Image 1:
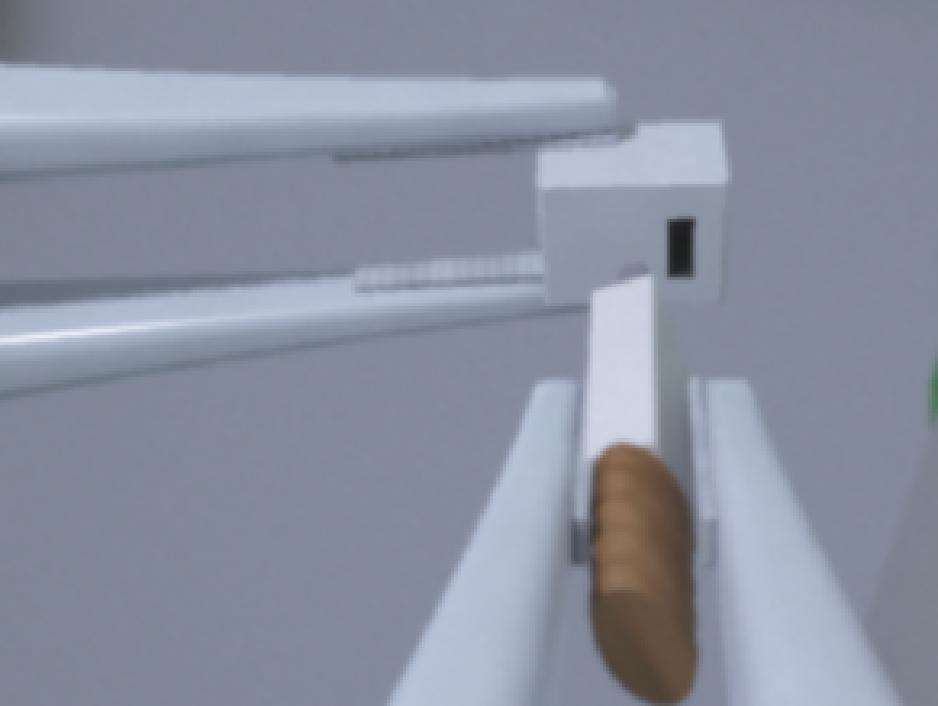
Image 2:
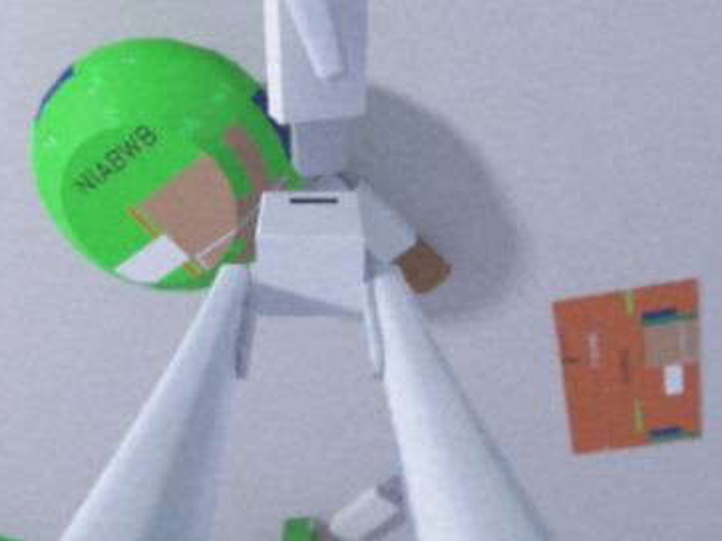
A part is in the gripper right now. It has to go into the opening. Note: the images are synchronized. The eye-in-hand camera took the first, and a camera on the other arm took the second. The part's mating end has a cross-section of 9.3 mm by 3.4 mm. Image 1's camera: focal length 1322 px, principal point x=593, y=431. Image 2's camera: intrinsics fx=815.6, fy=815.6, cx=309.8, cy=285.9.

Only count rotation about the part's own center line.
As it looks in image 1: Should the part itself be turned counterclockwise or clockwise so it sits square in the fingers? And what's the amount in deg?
clockwise, 18.1°

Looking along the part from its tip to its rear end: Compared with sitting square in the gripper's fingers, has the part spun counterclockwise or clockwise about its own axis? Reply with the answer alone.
clockwise

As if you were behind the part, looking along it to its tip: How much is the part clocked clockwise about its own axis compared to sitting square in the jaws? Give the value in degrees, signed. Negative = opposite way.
-18.1

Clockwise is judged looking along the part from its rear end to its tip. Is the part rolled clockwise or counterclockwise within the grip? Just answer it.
counterclockwise
